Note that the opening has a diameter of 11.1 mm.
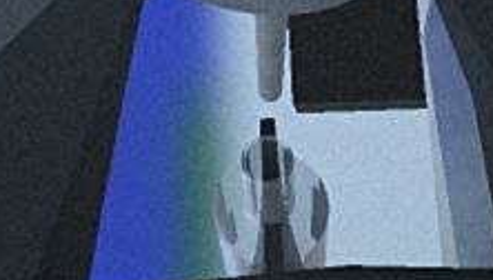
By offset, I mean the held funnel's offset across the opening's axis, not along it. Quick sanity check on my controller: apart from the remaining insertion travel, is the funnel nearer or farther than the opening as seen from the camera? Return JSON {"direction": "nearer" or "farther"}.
{"direction": "farther"}
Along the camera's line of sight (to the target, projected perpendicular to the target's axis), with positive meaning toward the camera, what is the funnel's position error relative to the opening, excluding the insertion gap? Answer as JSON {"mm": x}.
{"mm": -2}
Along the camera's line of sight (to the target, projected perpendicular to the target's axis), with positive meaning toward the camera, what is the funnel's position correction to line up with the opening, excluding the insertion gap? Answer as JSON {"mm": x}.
{"mm": 2}
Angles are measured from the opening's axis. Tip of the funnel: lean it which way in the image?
Right
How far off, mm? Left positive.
-2 mm
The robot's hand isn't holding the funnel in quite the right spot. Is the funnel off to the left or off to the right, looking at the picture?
It's off to the right.
